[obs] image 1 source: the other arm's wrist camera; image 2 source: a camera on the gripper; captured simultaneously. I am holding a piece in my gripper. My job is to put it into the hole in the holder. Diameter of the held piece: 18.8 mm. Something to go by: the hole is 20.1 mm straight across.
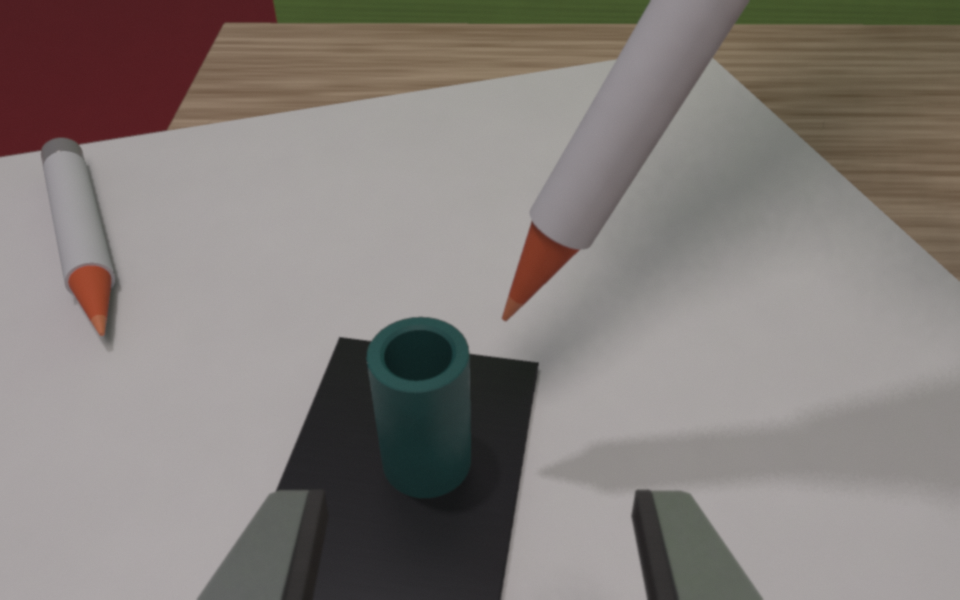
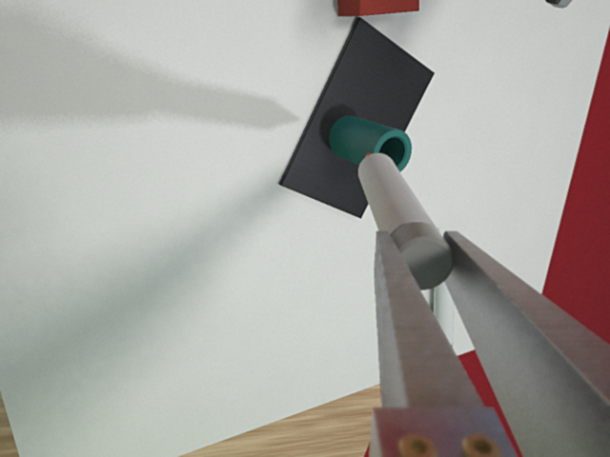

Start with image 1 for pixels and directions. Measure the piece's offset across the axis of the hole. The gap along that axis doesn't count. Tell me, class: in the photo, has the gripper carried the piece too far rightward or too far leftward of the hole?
It has carried it too far rightward.
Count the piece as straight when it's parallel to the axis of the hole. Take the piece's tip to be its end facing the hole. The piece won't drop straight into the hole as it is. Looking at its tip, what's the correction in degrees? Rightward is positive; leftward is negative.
+26°
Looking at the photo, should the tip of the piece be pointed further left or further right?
It should be pointed further right.
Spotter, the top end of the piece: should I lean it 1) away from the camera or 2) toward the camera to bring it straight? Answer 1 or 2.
2
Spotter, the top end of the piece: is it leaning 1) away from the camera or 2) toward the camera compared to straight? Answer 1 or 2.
1
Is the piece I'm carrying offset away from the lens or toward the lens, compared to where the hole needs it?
It's offset away from the lens.
